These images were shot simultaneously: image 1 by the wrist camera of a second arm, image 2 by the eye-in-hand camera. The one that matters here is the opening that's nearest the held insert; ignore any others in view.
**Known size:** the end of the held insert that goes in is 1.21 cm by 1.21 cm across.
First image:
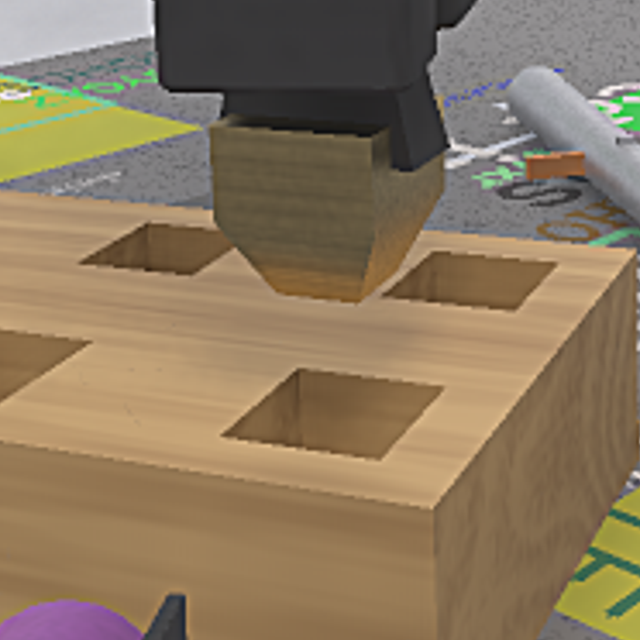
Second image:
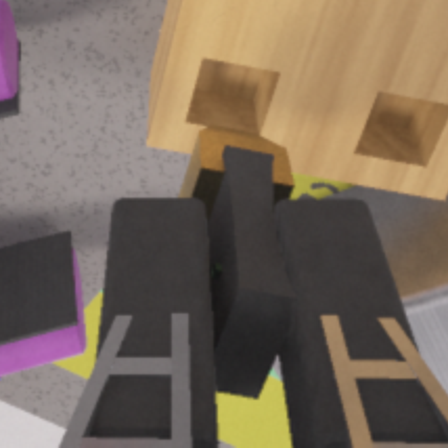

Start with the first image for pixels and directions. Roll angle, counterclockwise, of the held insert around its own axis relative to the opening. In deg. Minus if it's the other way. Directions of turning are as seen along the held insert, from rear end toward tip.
-1

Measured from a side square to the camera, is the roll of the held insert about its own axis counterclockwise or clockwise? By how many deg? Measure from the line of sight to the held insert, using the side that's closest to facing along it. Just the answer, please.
Clockwise, 28°

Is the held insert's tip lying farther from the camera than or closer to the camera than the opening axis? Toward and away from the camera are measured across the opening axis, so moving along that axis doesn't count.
Closer

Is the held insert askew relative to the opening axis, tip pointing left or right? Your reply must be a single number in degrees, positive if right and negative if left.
0

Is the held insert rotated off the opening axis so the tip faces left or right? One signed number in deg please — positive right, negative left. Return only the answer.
0

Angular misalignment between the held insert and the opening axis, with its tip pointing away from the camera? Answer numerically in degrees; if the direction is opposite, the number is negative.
0

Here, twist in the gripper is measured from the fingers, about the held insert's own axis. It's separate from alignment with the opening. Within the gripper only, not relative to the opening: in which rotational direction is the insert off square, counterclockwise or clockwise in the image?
Clockwise

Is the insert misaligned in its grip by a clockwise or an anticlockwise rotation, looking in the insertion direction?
Clockwise
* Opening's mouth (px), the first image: (336, 411)
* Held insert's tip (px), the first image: (337, 283)
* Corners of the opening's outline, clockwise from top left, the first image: (218, 436), (298, 367), (446, 386), (379, 460)
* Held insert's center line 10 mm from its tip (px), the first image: (331, 148)
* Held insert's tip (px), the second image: (227, 145)
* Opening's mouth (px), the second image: (232, 97)
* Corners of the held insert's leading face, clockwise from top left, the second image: (212, 124), (254, 133), (242, 166), (201, 158)
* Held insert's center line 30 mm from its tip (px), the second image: (248, 336)
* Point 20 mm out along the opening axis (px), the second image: (243, 189)
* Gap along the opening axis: 10 mm
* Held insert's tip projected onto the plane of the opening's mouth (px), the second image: (223, 102)
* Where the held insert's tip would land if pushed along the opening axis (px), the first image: (343, 419)
